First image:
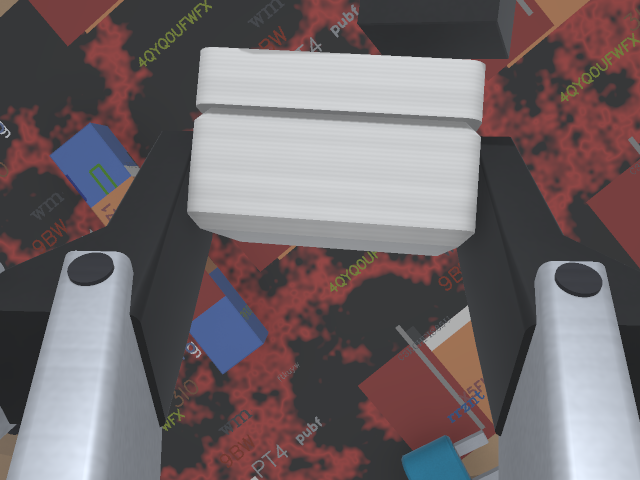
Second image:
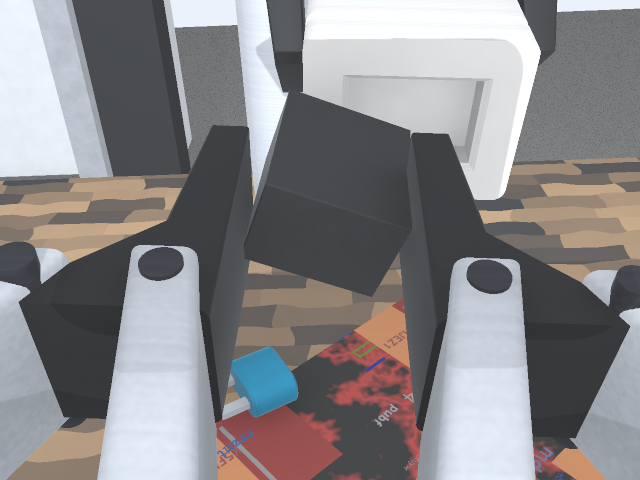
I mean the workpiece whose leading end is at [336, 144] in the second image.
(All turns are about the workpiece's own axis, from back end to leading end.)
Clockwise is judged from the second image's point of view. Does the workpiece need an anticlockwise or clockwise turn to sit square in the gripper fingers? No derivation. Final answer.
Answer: anticlockwise
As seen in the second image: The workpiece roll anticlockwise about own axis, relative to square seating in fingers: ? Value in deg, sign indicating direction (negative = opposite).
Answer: -17
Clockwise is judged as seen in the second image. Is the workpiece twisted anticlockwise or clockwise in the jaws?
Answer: clockwise
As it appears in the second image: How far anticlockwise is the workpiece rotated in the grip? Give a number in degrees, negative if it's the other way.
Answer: -17
